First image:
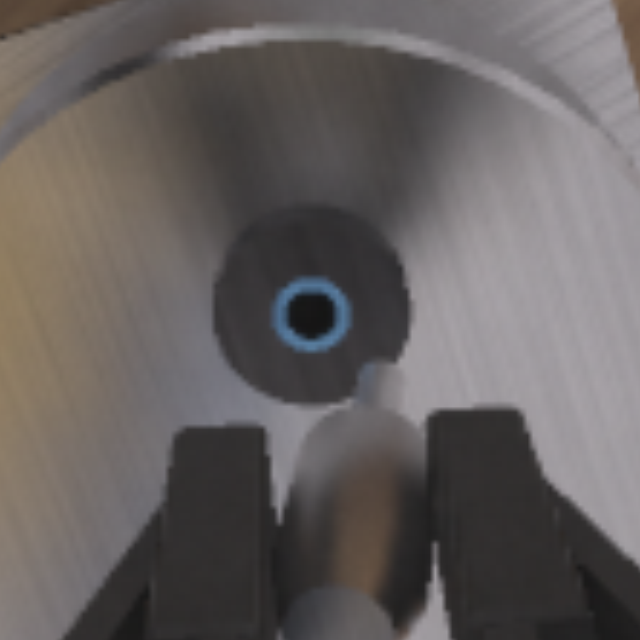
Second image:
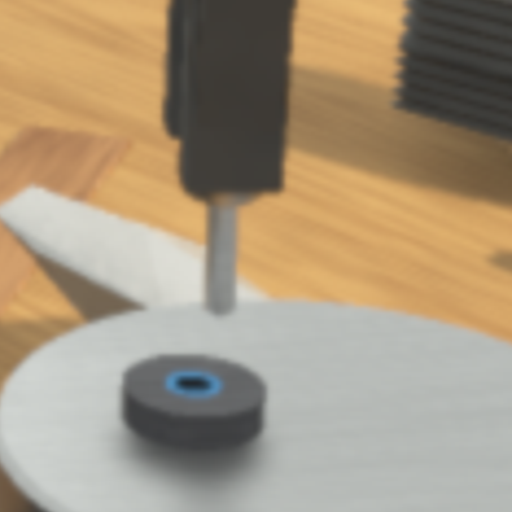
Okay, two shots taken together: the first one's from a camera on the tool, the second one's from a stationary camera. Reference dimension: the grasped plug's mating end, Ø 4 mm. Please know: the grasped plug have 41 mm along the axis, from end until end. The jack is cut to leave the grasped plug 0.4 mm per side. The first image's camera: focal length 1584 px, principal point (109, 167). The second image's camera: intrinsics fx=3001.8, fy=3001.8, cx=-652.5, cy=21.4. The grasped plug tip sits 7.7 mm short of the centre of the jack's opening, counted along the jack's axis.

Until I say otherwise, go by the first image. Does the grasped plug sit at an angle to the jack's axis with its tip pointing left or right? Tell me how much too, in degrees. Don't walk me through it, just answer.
Right, 7°

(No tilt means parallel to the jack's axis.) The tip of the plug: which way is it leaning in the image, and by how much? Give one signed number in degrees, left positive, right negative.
-7°

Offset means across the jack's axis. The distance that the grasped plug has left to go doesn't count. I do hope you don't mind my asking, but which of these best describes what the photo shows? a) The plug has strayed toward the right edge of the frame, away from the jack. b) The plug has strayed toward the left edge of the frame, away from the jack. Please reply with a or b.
a

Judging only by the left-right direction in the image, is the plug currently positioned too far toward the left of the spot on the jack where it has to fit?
No

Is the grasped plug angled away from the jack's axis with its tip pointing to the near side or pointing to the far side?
Far side

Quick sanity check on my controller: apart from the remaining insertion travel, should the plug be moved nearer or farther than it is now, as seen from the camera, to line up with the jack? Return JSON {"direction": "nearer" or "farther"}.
{"direction": "nearer"}

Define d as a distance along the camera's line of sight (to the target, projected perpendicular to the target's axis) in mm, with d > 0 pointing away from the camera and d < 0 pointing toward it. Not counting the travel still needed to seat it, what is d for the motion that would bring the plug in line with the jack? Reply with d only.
-3.4

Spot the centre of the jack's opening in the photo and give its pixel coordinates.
(311, 314)

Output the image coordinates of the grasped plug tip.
(382, 379)

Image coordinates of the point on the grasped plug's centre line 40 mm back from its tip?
(340, 625)

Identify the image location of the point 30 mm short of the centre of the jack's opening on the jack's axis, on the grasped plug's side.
(319, 466)

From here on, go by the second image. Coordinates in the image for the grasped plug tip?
(219, 310)

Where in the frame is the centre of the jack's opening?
(193, 384)

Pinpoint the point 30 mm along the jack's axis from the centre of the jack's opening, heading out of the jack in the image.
(205, 162)

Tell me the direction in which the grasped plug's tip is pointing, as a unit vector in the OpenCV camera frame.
[0.10, 0.90, 0.43]

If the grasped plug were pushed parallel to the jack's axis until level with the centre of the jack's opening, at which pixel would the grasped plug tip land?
(216, 365)

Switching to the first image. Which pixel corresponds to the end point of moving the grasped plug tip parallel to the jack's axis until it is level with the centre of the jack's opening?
(376, 345)

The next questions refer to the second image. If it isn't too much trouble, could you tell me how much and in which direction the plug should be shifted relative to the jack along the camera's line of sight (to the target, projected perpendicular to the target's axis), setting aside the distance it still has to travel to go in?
5.9 mm toward the camera
